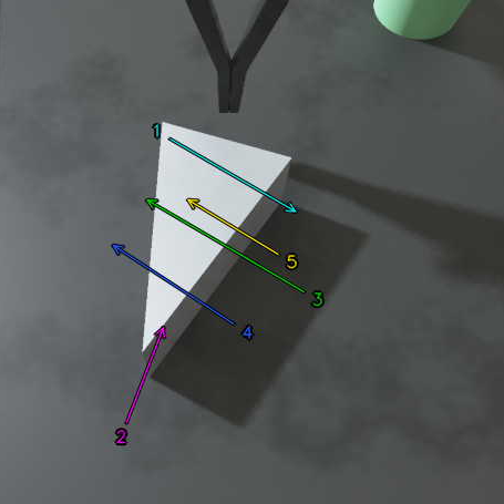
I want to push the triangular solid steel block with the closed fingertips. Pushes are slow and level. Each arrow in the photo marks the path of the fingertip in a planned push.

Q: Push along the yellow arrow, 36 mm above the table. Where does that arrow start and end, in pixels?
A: From (278, 254) to (188, 199)

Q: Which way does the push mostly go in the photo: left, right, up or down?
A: left

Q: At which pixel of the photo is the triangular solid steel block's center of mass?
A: (200, 223)

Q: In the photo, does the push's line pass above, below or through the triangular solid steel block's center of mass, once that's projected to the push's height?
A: Through it

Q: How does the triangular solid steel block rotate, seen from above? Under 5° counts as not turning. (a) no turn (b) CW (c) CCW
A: a
